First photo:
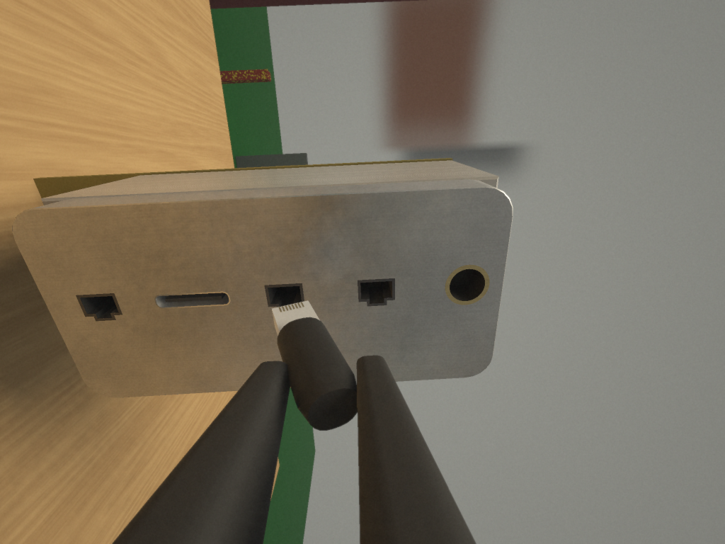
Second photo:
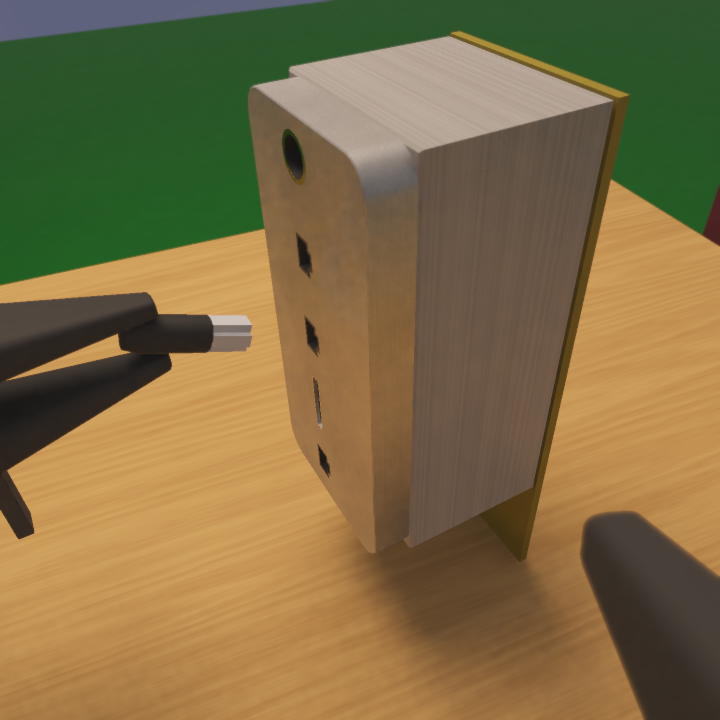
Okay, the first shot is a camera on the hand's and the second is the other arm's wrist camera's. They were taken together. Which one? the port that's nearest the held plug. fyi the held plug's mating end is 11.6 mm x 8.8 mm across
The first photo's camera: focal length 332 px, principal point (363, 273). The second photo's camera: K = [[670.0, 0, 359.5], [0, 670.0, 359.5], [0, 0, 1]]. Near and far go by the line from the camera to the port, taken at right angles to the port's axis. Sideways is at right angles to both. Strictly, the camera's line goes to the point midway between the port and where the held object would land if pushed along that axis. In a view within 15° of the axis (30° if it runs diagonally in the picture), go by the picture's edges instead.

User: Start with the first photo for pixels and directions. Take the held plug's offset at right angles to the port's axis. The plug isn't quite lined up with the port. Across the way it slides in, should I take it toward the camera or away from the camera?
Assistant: away
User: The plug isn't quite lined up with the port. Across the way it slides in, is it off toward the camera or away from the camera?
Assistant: toward
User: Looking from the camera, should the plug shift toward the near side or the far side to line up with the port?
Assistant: Far side
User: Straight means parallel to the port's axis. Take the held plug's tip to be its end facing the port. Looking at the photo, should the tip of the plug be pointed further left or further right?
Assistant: It should be pointed further right.
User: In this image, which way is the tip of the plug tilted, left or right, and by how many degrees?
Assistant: Left, 18 degrees
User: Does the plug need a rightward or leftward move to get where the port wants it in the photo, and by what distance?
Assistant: Leftward, 4.2 mm
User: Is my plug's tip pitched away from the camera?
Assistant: Yes.
